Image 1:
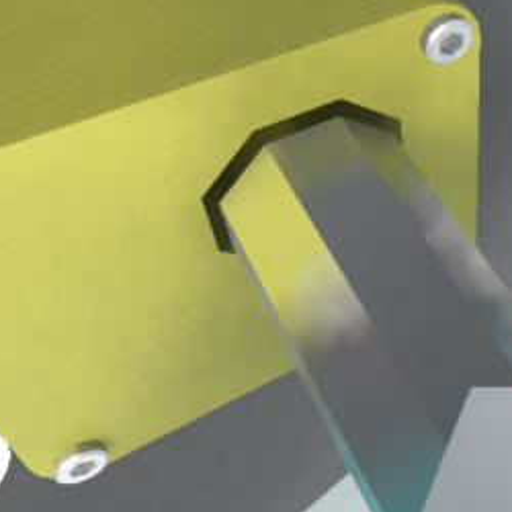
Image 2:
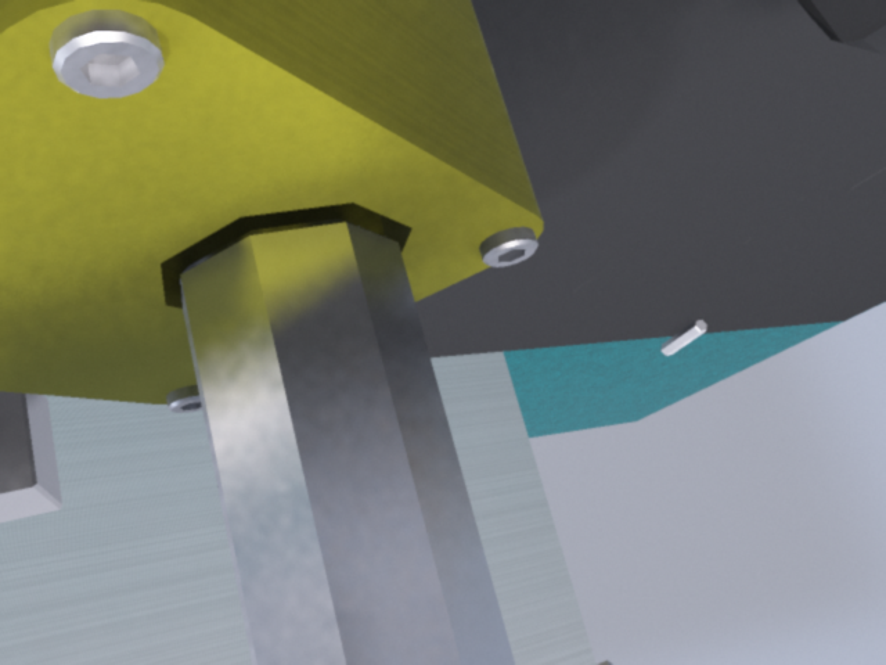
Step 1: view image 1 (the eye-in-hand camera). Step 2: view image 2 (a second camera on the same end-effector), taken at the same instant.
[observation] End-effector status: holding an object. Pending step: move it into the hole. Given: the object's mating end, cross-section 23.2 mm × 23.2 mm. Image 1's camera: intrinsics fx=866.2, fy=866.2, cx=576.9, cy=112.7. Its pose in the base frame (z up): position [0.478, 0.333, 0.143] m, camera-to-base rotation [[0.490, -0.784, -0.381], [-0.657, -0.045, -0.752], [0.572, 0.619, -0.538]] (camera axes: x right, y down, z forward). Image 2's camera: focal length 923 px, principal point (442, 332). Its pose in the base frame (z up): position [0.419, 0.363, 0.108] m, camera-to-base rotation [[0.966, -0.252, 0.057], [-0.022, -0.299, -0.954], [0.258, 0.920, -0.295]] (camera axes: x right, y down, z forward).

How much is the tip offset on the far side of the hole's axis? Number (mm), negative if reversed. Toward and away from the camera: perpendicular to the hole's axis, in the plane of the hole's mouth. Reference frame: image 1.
0.0
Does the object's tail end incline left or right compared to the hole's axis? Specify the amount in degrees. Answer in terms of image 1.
Right, 0.3°
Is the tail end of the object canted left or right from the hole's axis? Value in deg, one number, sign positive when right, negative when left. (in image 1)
0.3
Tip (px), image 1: (311, 185)
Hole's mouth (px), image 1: (311, 184)
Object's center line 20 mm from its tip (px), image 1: (379, 295)
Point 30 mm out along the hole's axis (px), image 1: (418, 358)
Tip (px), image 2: (287, 268)
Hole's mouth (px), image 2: (287, 267)
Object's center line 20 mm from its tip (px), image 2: (328, 441)
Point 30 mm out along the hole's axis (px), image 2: (349, 534)
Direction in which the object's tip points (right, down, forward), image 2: [-0.26, -0.92, 0.29]
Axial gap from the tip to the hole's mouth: 0.2 mm
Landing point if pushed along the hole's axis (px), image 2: (287, 266)
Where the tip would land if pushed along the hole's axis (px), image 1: (310, 184)
